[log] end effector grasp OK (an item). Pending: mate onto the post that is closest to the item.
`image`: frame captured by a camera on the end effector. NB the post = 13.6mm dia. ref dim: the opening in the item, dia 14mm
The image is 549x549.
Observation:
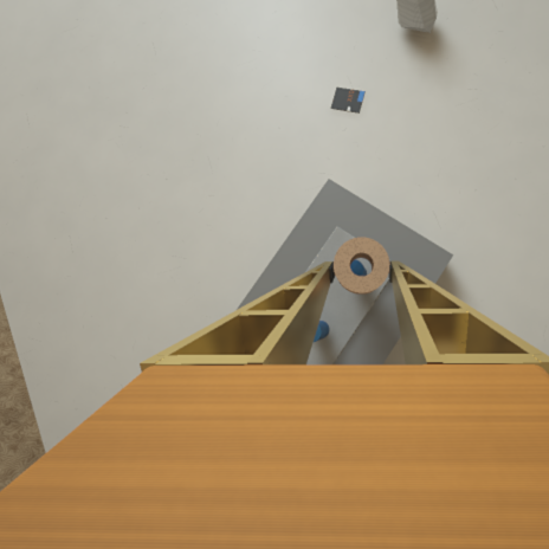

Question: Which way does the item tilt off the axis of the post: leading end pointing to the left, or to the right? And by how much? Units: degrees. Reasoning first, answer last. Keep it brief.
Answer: Leading end at (360, 268)
10 mm back along its center line: (361, 266)
If it were straight, that would be at (359, 266)
The difference has a component of 2.2 px to the right
At about 1.64 px/mm, that's 2.2 / 1.64 = 1.3 mm
Its top leans asin(1.3 / 10) = 7° that way, so its leading end points to the left
=> 7 deg left
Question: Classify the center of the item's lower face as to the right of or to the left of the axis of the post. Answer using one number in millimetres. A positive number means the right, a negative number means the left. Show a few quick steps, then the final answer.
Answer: Leading end at (360, 268), post at (353, 269)
Gap along the axis ≈ 8.6 mm
Pushed straight on, it lands at (362, 270)
Its miss has a component of 8.5 px to the right
Scale that way ≈ 1.48 px/mm
Offset = 8.5 / 1.48 = 5.7 mm
=> 5.7
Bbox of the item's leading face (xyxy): [335, 244, 386, 294]
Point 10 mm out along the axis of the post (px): (351, 267)
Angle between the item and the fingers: 25 deg
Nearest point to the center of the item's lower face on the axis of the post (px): (351, 267)
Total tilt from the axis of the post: 8 deg
